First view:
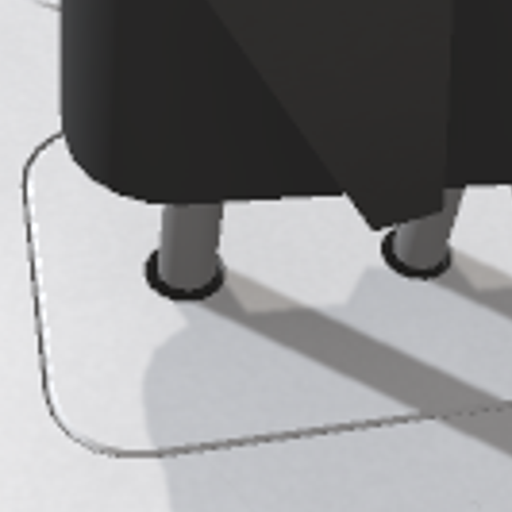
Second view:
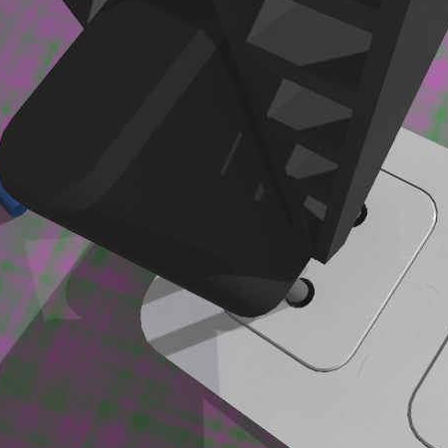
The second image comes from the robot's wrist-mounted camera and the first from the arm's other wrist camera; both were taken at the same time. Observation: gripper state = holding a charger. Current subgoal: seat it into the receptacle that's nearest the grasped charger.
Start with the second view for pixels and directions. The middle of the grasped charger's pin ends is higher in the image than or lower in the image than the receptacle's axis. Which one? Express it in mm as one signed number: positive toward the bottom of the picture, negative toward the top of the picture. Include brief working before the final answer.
Tip at [325, 251], receptacle at [326, 252]
Gap along the axis ≈ 0.2 mm
Pushed straight in, it lands at [325, 252]
Its miss has a component of 0.5 px toward the top of the picture
Scale that way ≈ 4.75 px/mm
Offset = 0.5 / 4.75 = 0.1 mm
Answer: -0.1
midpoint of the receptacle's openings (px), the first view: [305, 260]
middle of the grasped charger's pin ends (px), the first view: [306, 261]
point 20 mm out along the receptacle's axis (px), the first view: [340, 93]
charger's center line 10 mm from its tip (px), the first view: [323, 183]
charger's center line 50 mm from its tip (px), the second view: [186, 113]
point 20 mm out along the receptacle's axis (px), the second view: [286, 212]
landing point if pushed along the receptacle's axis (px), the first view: [306, 262]
